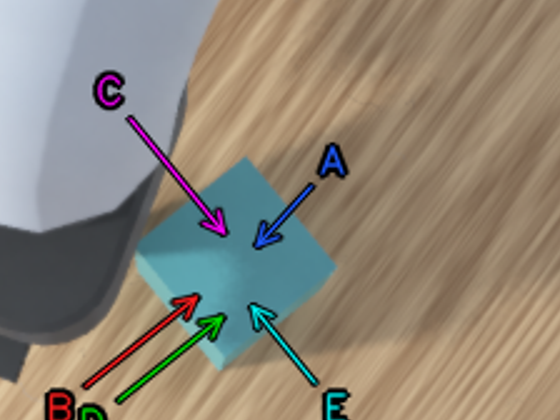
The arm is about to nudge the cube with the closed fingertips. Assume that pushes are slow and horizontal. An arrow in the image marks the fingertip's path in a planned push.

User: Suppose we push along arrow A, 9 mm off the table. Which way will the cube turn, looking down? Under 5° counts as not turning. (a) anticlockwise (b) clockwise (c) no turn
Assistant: c
